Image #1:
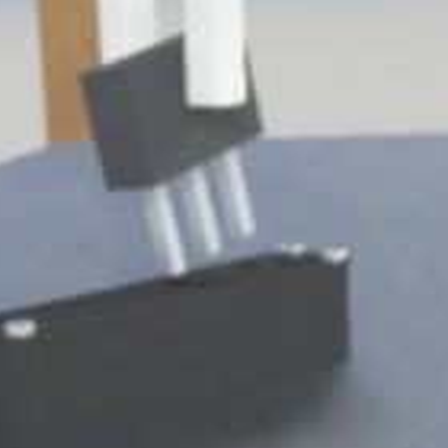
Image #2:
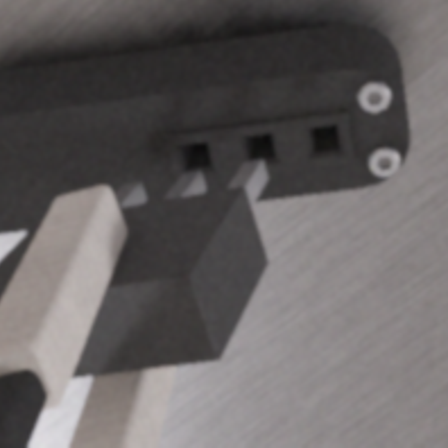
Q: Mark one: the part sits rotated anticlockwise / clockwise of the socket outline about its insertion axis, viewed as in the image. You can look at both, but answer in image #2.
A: anticlockwise
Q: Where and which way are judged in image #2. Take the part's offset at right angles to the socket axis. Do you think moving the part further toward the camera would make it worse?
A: No
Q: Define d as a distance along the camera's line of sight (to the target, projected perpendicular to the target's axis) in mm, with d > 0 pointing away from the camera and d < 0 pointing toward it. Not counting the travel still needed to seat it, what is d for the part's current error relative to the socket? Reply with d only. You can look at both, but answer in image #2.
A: 6
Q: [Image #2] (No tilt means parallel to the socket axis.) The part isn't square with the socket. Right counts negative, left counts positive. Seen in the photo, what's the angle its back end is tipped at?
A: 11°
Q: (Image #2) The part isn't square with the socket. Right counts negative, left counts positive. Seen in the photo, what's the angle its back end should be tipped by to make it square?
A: -11°
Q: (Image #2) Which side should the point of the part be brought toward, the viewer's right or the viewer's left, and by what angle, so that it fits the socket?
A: The viewer's left, 11°
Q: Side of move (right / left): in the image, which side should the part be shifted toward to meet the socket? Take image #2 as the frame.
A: Right
